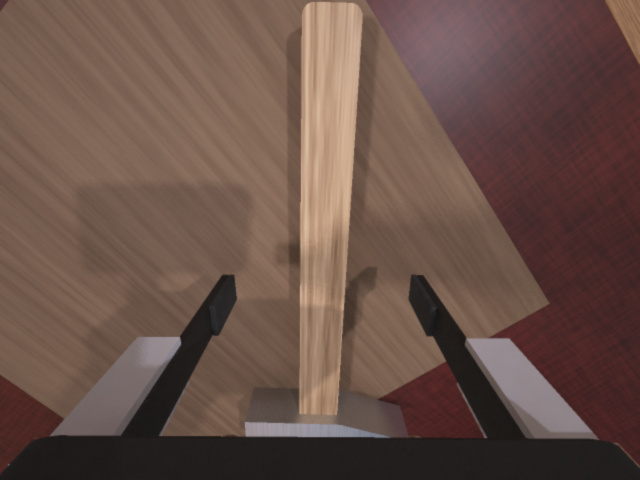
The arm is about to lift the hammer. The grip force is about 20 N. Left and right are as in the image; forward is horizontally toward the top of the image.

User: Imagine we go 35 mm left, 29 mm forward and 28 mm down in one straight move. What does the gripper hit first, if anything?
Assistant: The hammer
